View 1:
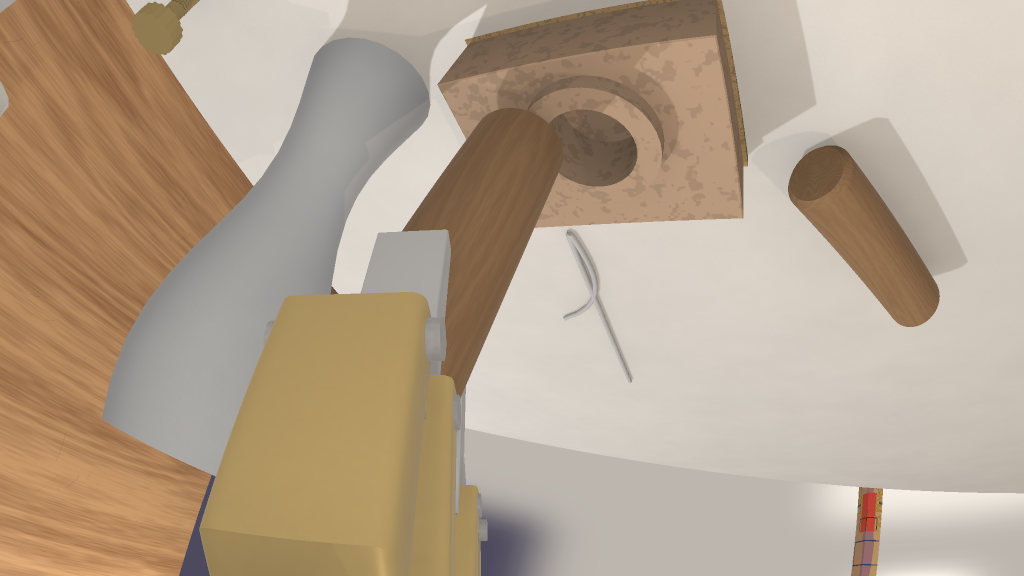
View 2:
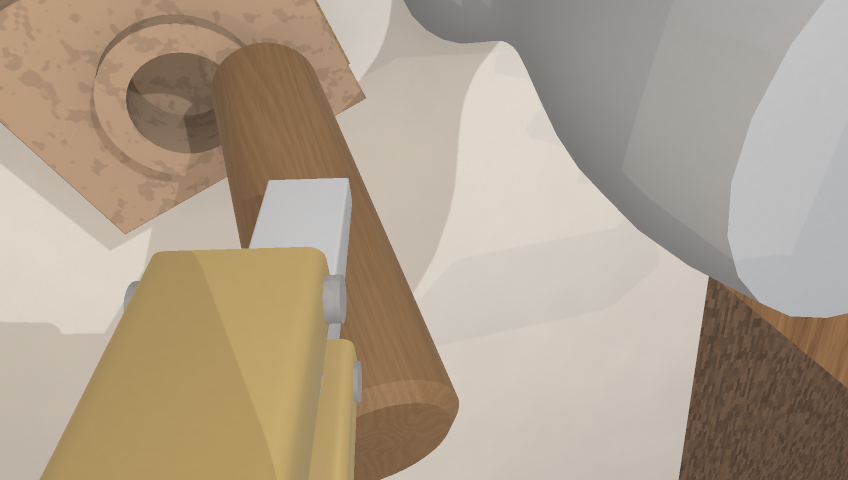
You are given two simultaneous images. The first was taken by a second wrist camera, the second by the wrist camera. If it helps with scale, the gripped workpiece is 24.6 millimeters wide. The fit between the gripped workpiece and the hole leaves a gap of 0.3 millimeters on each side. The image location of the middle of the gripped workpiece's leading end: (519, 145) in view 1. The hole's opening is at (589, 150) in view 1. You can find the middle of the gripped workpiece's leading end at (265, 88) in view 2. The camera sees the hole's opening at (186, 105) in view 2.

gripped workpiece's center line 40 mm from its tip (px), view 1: (464, 243)
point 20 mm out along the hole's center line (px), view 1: (572, 201)
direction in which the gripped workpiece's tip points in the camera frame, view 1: [0.30, -0.70, 0.65]
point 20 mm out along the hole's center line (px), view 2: (190, 147)
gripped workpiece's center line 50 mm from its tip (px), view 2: (310, 230)
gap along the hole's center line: 1.3 mm
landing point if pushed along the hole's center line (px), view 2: (264, 85)
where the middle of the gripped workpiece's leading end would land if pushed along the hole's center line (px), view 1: (521, 142)
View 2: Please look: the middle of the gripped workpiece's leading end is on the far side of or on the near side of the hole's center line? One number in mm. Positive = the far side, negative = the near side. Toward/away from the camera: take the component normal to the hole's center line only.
-2.6
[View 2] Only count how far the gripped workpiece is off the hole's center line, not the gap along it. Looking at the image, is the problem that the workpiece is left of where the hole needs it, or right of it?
It's right of it.
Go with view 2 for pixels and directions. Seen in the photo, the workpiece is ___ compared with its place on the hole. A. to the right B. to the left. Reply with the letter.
A
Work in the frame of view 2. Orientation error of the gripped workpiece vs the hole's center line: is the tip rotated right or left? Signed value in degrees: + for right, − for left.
-1
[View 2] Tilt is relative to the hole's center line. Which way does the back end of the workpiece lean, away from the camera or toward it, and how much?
Away from the camera, 6 degrees.
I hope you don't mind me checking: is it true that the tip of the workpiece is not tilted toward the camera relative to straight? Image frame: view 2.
No
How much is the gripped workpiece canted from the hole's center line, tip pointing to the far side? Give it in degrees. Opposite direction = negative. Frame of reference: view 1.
6
